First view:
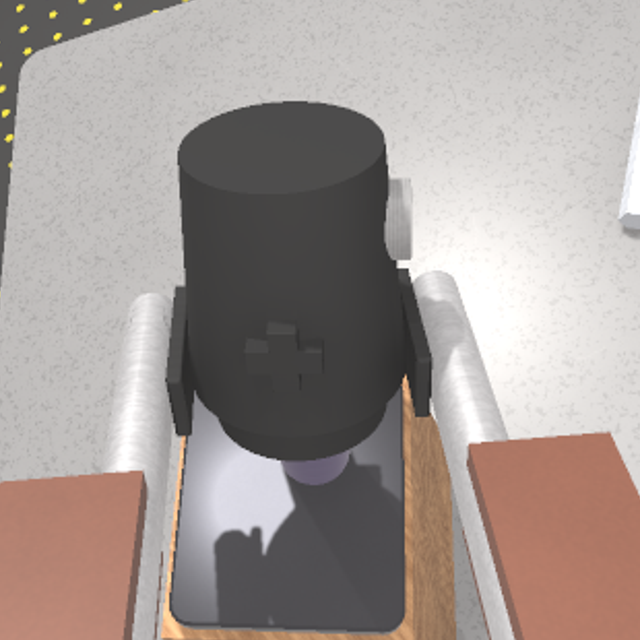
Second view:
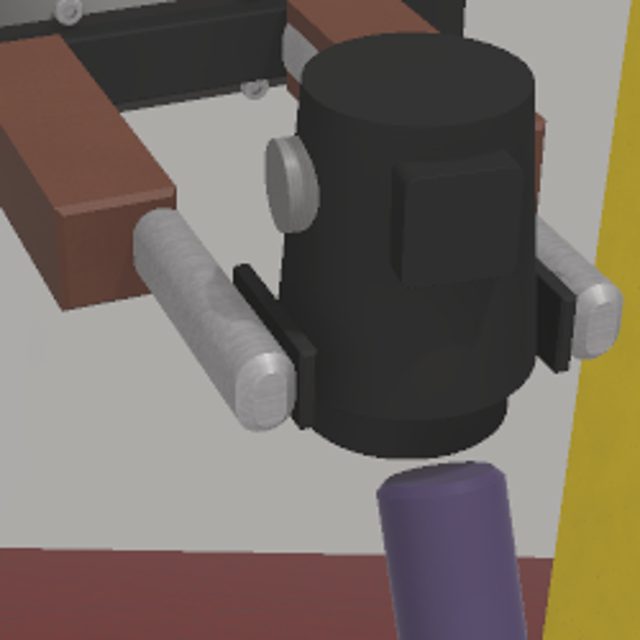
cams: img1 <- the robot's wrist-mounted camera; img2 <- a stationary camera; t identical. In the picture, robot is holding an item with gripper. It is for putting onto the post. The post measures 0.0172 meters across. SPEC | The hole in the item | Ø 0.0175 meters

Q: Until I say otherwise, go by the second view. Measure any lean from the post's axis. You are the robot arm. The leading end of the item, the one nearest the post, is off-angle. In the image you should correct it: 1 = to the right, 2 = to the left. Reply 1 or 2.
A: 1
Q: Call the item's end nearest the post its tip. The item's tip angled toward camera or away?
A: away
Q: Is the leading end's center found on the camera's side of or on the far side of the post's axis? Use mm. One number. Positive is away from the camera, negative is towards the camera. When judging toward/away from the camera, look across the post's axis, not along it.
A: +12.5
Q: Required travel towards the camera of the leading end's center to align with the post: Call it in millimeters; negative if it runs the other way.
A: +12.5
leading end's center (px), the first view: (301, 400)
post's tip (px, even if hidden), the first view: (306, 352)
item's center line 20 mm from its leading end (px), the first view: (294, 306)
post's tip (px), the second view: (439, 473)
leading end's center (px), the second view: (401, 401)
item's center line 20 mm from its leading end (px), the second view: (407, 274)
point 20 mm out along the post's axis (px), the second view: (417, 325)
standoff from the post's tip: 8.5 mm
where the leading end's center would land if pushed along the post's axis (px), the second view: (410, 460)
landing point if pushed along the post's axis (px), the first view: (303, 418)
